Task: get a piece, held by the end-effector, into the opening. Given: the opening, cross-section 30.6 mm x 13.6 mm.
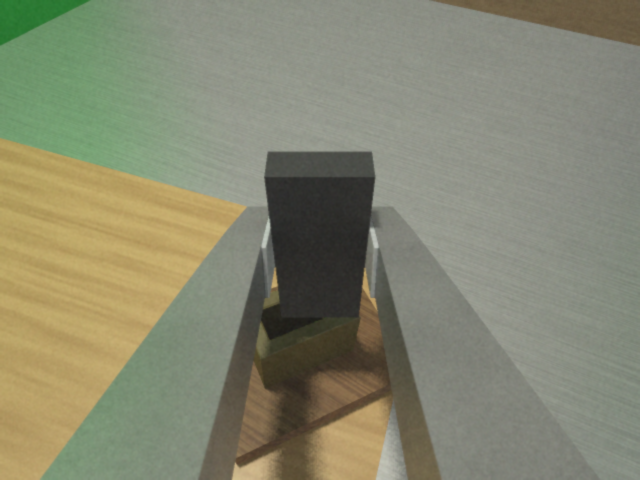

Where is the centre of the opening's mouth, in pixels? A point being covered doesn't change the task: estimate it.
(299, 310)
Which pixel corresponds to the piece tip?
(320, 304)
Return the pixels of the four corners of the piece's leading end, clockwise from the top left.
(283, 293), (357, 292), (358, 317), (281, 317)
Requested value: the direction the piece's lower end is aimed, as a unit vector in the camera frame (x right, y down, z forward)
[0.00, 0.68, 0.74]
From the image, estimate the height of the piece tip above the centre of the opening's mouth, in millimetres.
14 mm
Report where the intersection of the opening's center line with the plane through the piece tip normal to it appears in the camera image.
(299, 291)
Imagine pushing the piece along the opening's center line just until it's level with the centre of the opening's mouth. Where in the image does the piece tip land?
(318, 323)
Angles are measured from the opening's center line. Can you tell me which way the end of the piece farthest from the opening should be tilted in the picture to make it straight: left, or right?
Right
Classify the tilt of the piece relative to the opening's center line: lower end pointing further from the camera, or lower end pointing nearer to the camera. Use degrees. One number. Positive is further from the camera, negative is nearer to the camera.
-3.0
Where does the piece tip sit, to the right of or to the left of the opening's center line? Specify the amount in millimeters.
Right, 8 mm
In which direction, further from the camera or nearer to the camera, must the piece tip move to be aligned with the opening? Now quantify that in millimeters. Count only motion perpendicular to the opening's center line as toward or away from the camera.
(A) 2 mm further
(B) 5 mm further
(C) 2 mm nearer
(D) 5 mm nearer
B
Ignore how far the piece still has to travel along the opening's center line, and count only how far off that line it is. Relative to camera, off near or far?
Near
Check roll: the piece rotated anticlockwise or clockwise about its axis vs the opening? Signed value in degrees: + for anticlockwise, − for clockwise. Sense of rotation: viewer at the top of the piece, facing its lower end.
-25.8
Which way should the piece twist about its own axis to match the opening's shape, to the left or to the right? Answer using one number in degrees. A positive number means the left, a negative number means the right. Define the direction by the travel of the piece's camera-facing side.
-25.8
